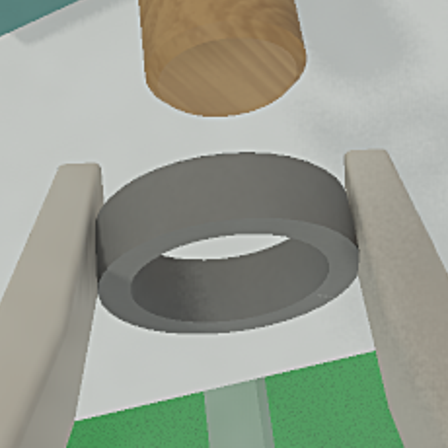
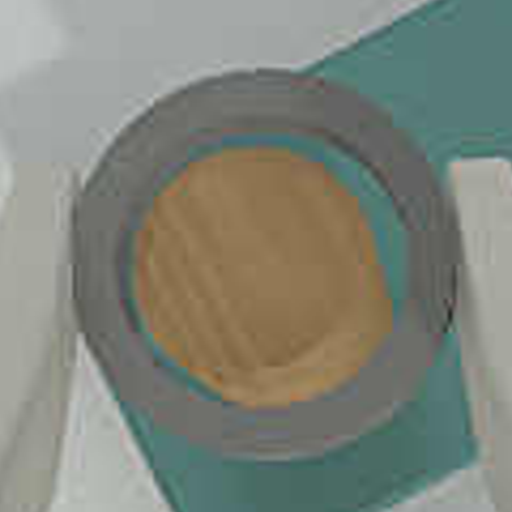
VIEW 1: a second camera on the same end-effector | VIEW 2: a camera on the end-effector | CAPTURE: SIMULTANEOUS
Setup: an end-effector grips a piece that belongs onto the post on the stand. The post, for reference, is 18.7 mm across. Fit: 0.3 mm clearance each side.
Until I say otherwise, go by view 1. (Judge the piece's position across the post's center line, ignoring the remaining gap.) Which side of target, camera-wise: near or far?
Near.
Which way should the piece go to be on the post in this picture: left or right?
right
